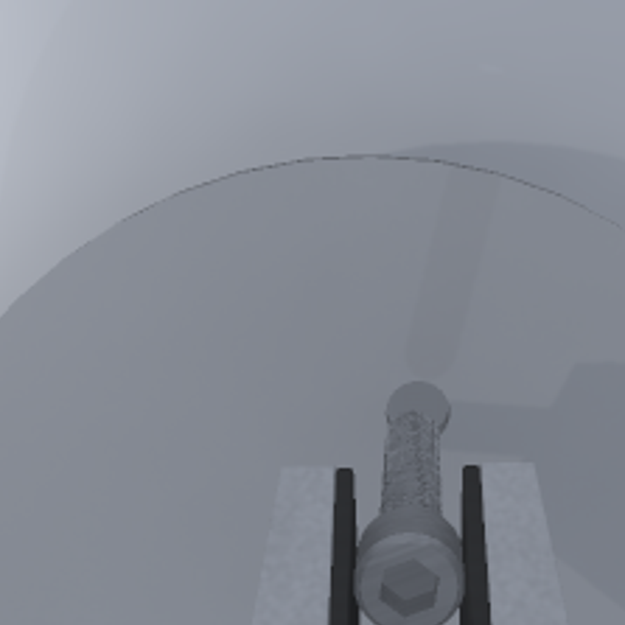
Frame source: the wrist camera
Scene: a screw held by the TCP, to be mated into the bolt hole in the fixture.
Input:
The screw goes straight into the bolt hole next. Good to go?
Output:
No. Swing the screw's back end 2.3° right and 3.7° closer to the camera, pivoting on its tip. Move the screw 0.8 mm right and 1.3 mm closer to the camera. Then guide it straight in.
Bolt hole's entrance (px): (418, 412)
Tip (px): (412, 435)
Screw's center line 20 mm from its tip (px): (410, 516)
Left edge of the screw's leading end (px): (386, 437)
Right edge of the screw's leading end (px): (439, 433)
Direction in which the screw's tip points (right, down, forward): [-0.02, -0.18, 0.98]
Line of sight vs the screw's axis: 21.9°
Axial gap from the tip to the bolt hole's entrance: 3.9 mm
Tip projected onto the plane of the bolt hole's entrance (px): (411, 424)
